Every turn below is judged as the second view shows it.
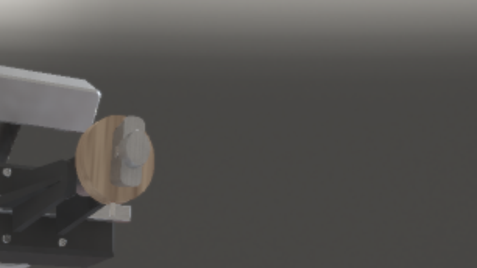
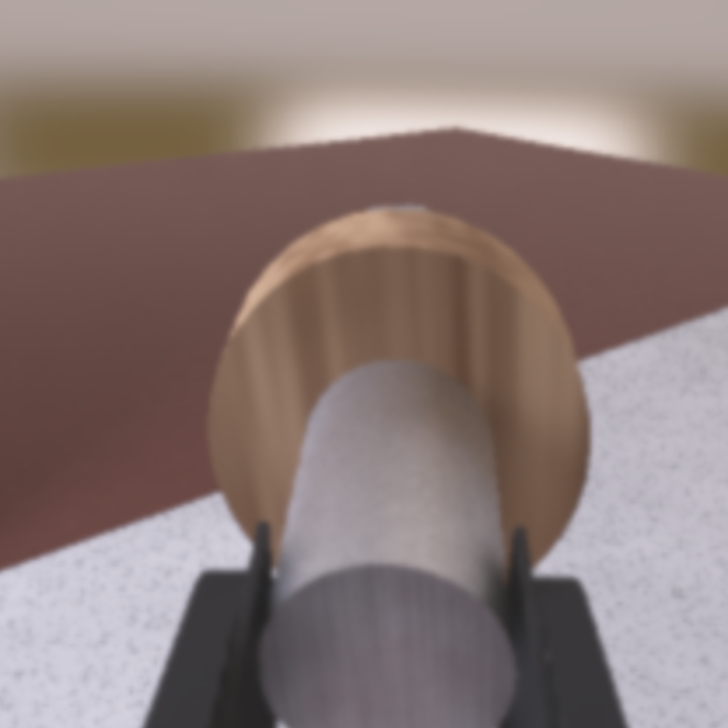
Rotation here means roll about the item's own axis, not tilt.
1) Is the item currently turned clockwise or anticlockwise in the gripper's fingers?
Anticlockwise
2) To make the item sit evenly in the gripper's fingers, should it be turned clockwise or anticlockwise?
Clockwise
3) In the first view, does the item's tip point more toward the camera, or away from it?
Toward
